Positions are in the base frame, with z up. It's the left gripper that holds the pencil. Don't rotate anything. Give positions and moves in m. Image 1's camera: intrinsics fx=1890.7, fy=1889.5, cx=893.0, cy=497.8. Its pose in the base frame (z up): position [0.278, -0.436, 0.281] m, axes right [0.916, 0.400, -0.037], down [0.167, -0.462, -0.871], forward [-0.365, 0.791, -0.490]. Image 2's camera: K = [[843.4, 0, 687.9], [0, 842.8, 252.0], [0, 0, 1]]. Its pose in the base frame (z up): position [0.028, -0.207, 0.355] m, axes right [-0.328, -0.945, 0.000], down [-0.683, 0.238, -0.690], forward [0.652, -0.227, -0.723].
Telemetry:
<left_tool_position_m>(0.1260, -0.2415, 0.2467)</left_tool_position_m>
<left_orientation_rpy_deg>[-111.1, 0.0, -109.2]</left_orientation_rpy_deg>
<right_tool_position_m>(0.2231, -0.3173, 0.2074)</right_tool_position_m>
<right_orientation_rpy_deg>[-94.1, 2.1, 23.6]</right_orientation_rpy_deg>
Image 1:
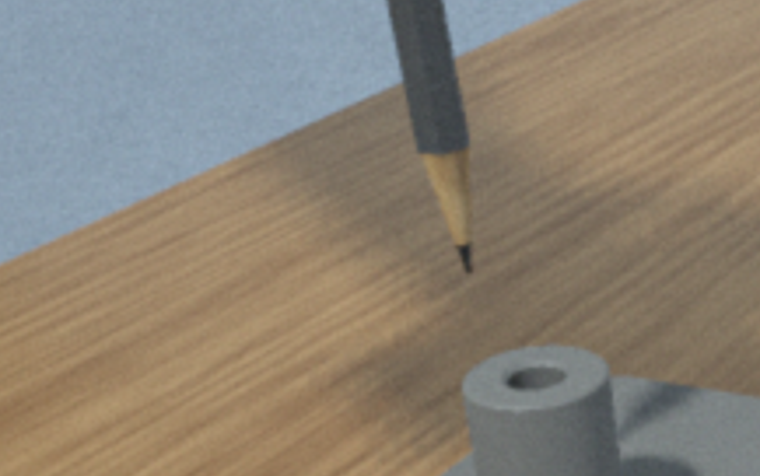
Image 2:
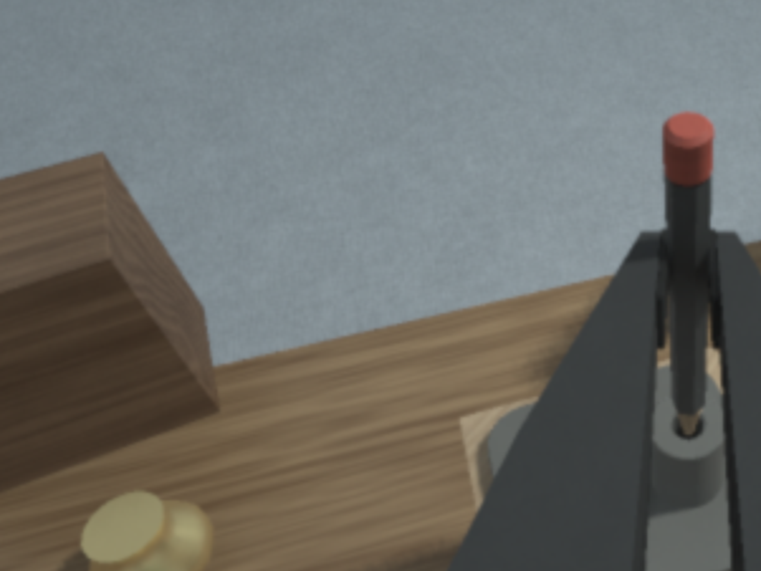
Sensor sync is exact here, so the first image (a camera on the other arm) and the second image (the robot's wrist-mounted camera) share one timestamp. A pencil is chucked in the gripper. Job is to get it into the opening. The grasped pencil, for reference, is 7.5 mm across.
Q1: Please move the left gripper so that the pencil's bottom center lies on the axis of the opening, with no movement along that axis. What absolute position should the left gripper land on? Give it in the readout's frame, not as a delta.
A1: (0.1372, -0.2451, 0.2467)
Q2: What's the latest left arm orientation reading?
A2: [-111.1, 0.0, -109.2]
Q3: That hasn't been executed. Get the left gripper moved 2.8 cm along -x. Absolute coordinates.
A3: (0.0980, -0.2415, 0.2467)
